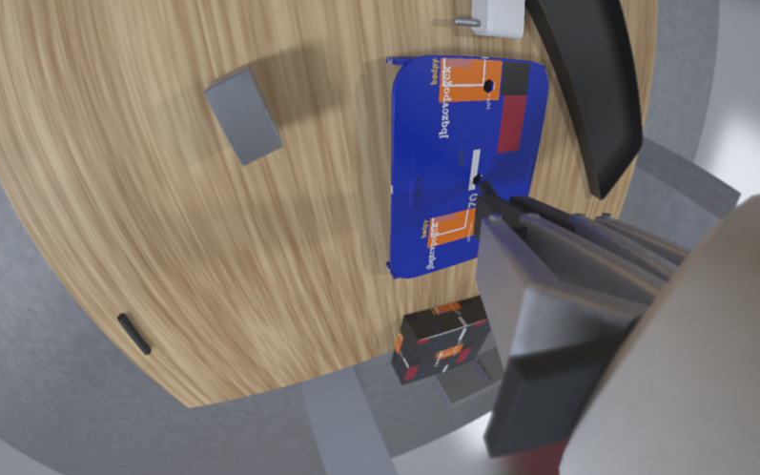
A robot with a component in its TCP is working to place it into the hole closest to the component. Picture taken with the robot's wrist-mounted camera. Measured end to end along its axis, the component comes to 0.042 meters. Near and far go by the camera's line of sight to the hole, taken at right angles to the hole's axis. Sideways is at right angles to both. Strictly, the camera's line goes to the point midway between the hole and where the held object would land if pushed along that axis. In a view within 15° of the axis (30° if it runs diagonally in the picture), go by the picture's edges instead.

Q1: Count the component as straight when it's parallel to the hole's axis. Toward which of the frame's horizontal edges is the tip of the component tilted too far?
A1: Toward the top edge

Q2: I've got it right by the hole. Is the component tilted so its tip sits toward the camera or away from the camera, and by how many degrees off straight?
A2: Tip away from the camera, 17°

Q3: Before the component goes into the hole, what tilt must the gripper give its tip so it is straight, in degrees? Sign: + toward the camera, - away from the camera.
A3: +17°

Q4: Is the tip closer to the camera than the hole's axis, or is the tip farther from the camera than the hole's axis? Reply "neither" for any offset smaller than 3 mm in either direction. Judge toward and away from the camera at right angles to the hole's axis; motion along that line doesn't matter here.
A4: neither

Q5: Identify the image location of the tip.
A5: (483, 185)

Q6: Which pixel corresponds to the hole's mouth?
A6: (477, 179)

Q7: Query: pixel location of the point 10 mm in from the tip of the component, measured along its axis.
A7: (488, 193)

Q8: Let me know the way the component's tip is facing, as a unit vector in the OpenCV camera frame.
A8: [0.00, -0.51, 0.86]

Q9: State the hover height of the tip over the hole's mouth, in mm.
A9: 7

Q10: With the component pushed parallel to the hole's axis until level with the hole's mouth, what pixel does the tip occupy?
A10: (476, 180)

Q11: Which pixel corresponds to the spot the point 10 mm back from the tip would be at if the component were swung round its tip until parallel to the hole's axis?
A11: (493, 192)

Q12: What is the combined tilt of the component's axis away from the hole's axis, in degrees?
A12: 20
